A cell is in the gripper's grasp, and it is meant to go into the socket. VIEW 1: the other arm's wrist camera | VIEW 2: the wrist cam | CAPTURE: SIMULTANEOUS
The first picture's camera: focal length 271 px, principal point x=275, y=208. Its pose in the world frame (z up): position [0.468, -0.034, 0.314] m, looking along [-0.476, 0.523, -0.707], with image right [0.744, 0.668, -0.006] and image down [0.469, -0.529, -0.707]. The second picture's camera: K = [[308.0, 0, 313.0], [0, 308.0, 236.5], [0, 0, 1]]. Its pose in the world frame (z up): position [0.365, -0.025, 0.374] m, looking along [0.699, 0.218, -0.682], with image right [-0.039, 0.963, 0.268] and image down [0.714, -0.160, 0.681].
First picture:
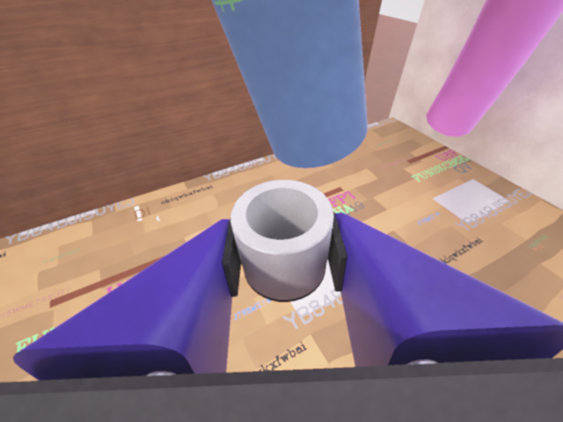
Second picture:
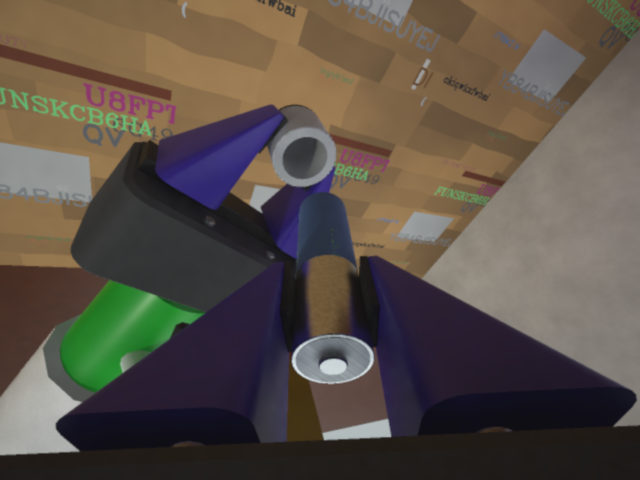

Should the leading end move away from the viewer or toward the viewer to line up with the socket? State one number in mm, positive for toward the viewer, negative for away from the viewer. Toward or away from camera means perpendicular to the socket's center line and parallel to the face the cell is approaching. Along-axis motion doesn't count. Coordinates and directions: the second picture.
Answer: 9.4
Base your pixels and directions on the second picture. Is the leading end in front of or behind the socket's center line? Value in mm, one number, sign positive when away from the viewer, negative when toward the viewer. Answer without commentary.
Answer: 9.4
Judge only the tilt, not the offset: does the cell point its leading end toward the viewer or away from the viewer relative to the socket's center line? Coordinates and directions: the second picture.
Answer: away
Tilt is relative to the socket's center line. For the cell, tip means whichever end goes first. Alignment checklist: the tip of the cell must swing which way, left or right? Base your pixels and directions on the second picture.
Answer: left
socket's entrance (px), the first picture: x=281, y=211
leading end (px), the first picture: x=317, y=136
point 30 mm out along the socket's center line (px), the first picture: x=275, y=105
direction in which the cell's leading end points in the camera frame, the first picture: [0.31, 0.61, 0.73]
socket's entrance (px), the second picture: x=305, y=159
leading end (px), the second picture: x=322, y=212
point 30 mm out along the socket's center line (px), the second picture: x=323, y=198
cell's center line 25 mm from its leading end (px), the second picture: x=325, y=251
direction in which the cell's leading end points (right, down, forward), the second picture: [-0.01, -0.57, 0.82]
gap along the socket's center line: 25.9 mm
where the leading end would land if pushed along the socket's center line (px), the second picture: x=307, y=178
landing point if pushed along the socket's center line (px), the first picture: x=312, y=225
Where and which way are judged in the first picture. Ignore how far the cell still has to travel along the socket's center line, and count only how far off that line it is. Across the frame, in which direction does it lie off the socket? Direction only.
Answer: right
